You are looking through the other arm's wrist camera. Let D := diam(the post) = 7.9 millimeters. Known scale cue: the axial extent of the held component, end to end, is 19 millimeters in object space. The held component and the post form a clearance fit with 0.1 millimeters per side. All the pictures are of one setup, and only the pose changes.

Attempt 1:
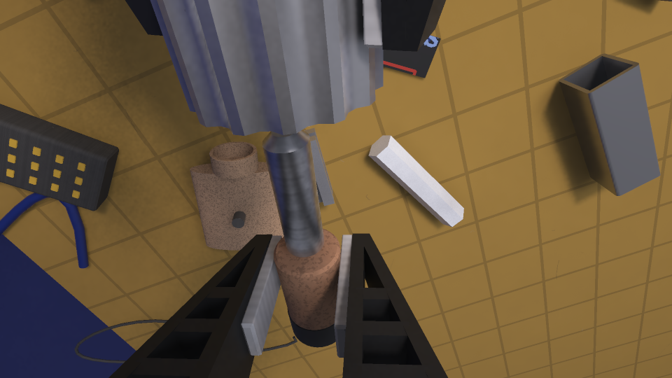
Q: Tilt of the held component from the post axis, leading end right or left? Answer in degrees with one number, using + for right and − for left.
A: 0
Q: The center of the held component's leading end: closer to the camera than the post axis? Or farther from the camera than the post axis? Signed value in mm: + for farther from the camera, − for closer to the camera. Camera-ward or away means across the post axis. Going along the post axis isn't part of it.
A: 0.4
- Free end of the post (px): [284, 130]

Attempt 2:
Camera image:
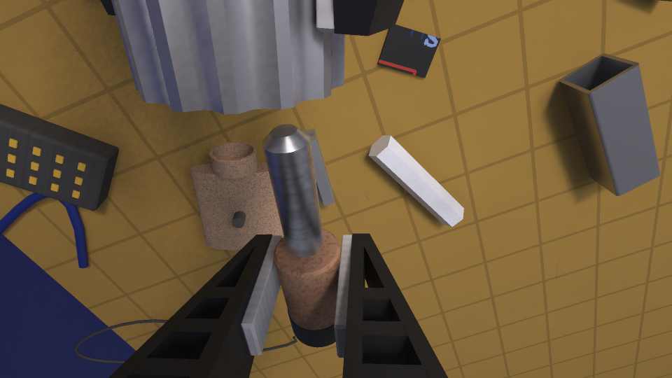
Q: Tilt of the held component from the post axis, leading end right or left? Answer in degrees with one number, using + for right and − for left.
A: -6
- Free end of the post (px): [284, 130]

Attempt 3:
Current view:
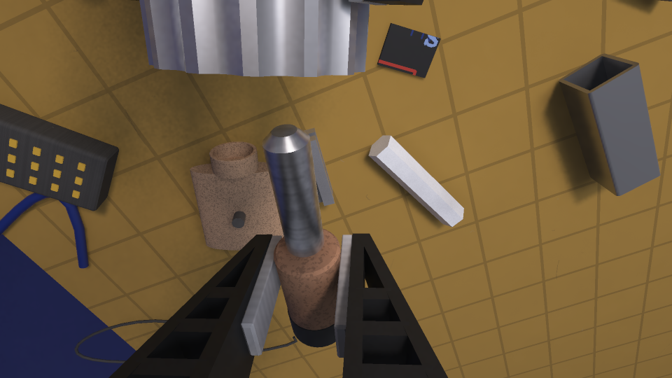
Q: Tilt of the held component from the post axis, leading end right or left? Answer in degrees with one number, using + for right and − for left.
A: -10
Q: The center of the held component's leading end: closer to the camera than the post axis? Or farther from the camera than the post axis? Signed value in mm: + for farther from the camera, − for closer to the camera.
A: -0.8
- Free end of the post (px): [284, 130]

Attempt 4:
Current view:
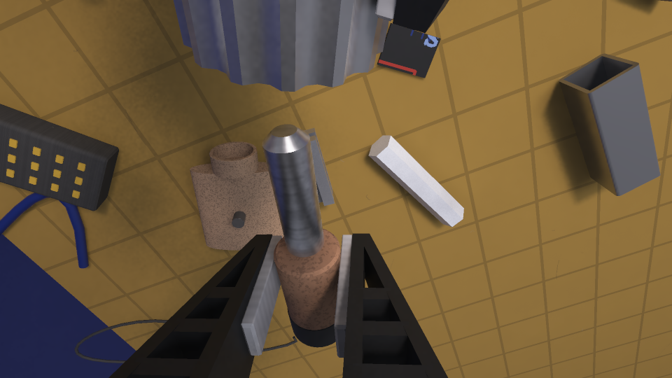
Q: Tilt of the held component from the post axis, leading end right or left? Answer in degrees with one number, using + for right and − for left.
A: -8
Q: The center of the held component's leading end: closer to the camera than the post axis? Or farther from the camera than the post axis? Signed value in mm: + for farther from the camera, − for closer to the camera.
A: 3.9
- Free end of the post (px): [284, 130]

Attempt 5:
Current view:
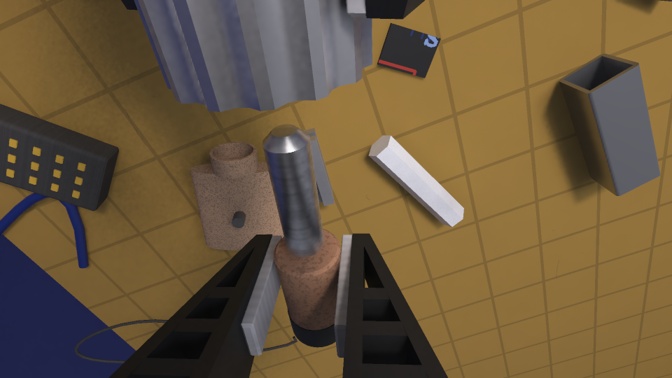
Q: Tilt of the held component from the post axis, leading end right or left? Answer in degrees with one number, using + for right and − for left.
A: 0
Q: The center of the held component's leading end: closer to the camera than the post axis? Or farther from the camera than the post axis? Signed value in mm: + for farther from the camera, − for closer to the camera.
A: 0.0
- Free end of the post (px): [284, 130]

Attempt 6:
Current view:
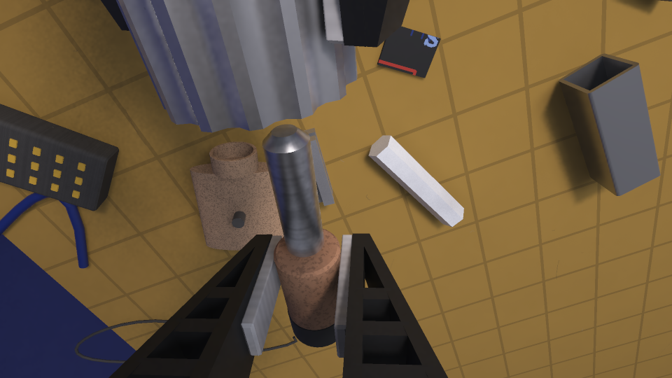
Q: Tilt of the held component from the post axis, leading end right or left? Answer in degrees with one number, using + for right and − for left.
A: 2
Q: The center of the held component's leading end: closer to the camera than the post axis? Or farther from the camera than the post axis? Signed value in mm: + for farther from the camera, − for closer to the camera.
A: 1.5
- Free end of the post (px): [284, 130]

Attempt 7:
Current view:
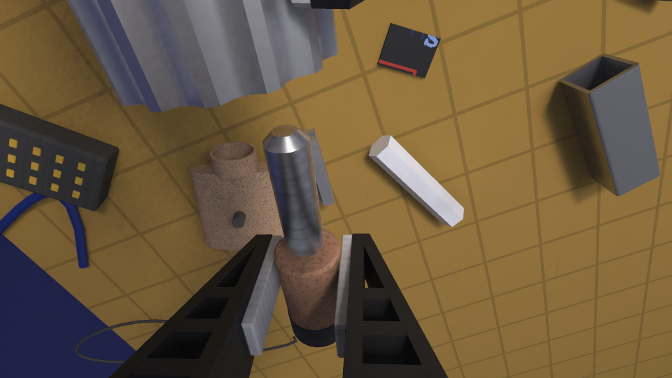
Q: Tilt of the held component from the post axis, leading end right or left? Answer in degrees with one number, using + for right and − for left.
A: 3
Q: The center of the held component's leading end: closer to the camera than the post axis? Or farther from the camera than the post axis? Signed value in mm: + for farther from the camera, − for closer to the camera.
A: -2.4
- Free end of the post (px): [284, 130]

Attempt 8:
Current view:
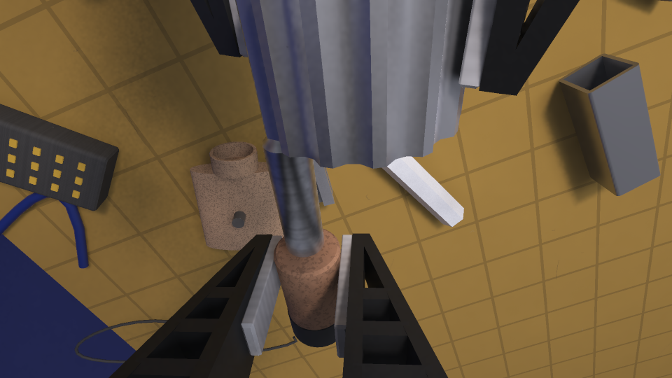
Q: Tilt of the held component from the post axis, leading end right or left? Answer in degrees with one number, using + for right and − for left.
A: 0
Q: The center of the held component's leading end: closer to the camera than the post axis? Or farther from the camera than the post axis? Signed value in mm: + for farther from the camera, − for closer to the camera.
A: -3.1
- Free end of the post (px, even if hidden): [284, 130]
